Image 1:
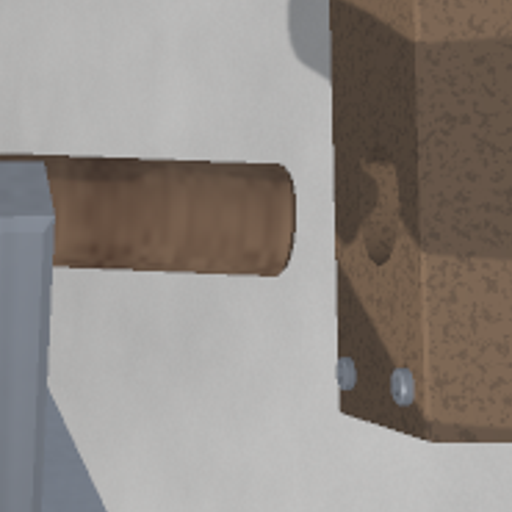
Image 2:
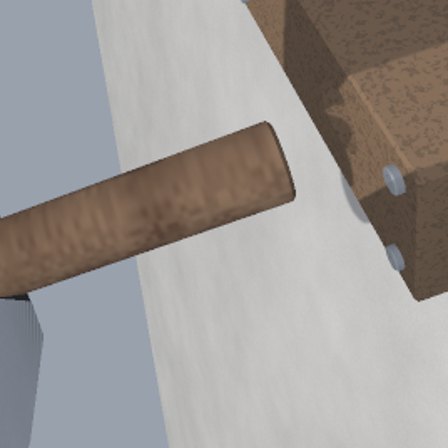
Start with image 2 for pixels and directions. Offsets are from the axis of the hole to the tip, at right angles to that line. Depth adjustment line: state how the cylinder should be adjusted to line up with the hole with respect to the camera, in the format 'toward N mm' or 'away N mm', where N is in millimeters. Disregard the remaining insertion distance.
toward 2.3 mm
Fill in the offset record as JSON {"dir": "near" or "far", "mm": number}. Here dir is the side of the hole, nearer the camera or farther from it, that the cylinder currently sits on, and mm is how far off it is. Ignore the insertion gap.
{"dir": "far", "mm": 2.3}
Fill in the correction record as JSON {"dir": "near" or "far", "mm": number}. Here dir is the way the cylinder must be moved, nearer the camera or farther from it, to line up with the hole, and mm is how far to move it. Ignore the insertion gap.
{"dir": "near", "mm": 2.3}
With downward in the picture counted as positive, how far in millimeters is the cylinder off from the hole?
+3.8 mm
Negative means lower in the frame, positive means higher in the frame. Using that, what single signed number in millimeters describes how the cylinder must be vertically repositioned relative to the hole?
+3.8 mm
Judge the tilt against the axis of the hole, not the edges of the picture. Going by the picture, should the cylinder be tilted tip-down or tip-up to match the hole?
tip-up
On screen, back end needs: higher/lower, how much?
Lower, 2°
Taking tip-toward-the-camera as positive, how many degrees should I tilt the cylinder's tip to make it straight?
-2 degrees
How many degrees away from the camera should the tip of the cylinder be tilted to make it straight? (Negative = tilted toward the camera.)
2°
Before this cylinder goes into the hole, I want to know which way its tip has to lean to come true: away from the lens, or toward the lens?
Away from the lens
